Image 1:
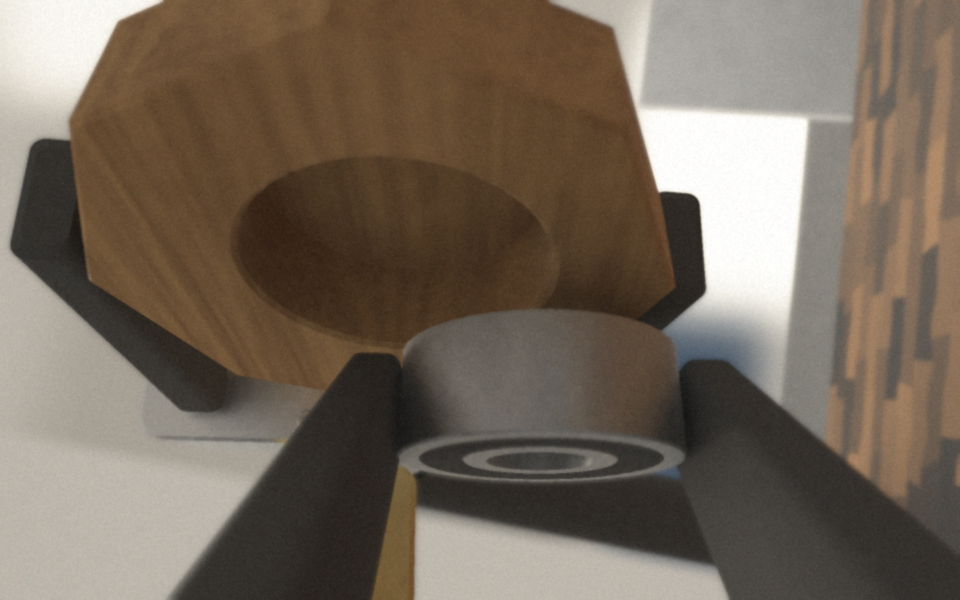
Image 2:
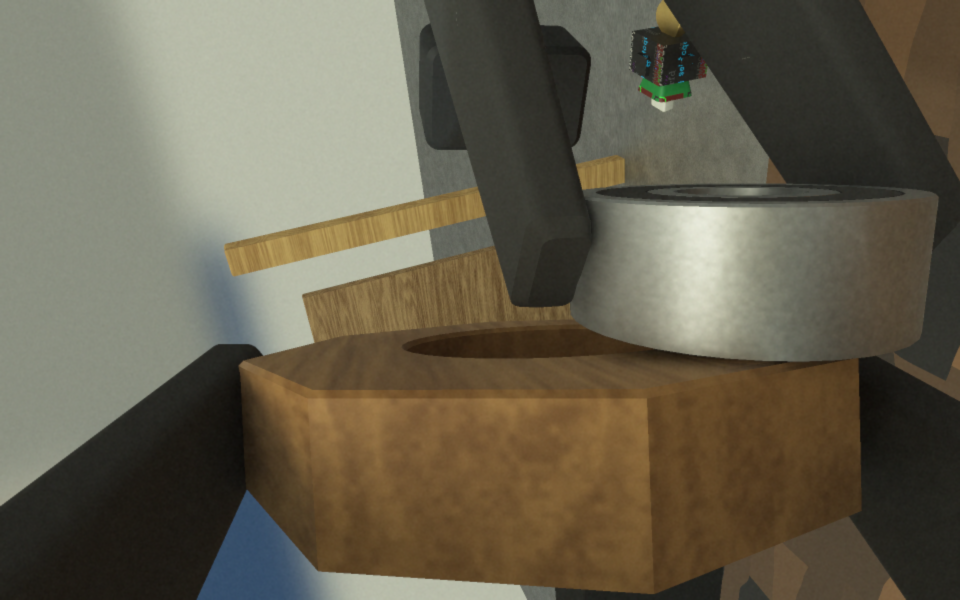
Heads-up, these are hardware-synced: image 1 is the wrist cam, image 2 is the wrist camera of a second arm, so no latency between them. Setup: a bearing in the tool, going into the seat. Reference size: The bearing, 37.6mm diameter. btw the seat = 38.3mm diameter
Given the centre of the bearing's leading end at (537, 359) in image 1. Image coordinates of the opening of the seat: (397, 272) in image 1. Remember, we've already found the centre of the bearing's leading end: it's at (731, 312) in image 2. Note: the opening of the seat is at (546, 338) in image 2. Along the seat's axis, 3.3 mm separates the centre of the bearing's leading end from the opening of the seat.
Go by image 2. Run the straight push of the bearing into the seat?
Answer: No. Swing the bearing's rear end 4° left and 9° farther from the camera, pivoting on its leading end. Shift the bearing 22.8 mm left and 8.4 mm farther from the camera. Then guide it straight in.
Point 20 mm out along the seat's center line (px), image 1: (382, 425)
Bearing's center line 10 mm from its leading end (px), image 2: (736, 227)
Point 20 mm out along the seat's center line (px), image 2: (540, 191)
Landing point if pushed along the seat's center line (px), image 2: (732, 341)
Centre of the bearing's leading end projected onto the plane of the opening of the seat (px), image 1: (536, 339)
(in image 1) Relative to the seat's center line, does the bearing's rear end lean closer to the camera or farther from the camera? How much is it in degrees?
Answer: Farther, 10°
